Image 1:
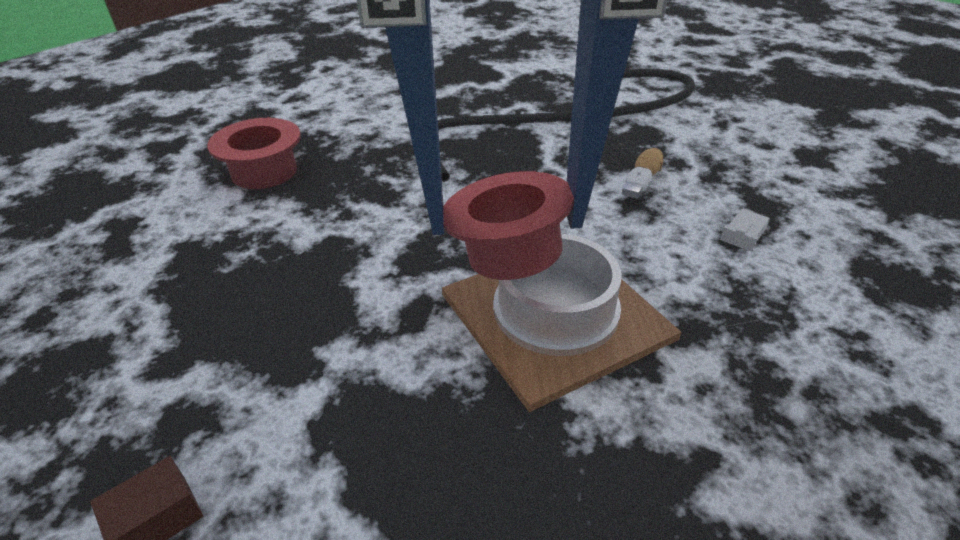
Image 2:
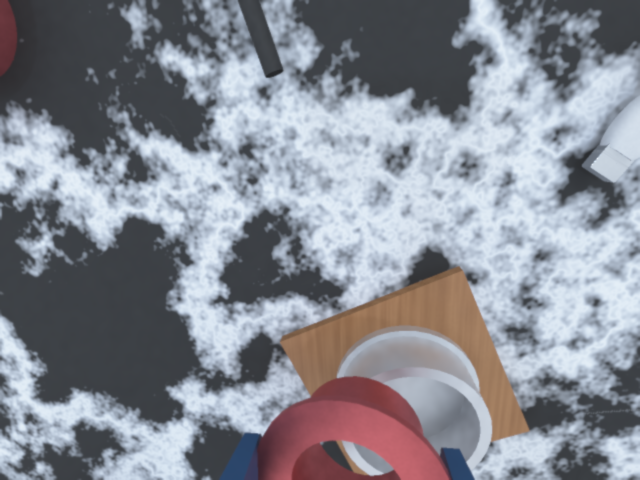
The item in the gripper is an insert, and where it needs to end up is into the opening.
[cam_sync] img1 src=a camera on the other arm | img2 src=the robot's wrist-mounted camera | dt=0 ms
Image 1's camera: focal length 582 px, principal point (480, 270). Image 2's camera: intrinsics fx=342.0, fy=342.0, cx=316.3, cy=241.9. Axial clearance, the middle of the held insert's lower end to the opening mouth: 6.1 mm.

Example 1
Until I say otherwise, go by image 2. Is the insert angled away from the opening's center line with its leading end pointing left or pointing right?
right

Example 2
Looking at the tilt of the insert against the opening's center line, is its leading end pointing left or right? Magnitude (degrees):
9 deg right

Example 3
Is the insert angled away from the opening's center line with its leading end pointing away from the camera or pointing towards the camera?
away

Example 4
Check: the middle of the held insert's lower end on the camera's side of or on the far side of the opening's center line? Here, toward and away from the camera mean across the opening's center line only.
camera's side

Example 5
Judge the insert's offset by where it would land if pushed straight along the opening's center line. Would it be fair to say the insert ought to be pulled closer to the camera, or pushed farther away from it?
pushed

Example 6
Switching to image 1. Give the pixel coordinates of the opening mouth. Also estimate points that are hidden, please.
(559, 269)

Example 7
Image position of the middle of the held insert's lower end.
(515, 251)

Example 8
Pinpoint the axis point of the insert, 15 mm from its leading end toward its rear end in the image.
(508, 216)

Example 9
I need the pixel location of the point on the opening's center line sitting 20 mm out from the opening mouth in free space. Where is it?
(563, 225)

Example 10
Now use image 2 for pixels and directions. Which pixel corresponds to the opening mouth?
(413, 431)

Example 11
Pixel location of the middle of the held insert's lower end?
(360, 432)

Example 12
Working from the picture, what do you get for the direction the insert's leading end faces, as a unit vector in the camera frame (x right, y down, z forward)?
[0.27, -0.16, 0.95]

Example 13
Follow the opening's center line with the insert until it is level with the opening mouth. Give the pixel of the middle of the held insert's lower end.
(360, 416)

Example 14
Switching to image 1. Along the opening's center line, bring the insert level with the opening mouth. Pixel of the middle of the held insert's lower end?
(515, 264)

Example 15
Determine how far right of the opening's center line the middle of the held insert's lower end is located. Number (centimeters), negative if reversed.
-1.65

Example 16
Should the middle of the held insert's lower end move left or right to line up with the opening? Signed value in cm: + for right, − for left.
+1.65
